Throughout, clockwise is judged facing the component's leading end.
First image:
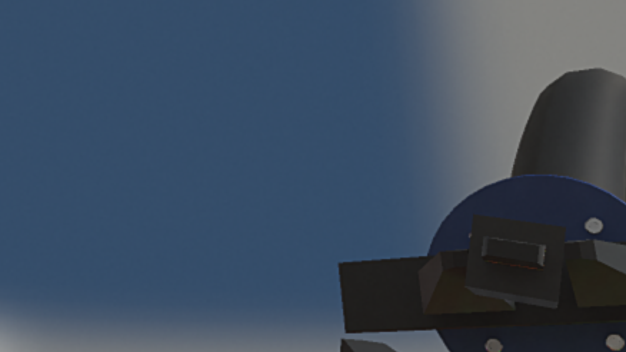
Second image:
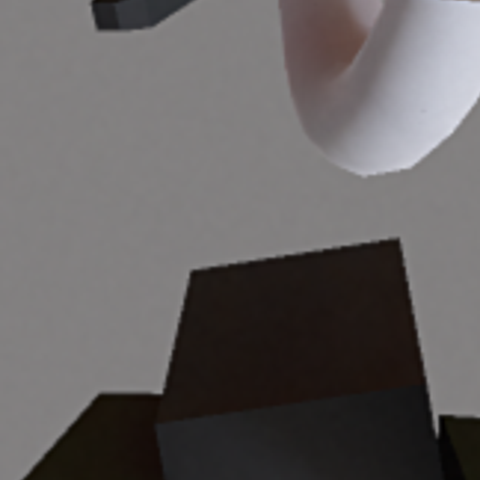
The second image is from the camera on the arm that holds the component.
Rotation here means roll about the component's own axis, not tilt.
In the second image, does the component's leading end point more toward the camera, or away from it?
away
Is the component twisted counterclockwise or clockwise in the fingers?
clockwise
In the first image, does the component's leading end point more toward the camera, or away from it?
toward
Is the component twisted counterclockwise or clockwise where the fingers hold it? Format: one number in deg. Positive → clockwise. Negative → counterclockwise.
14
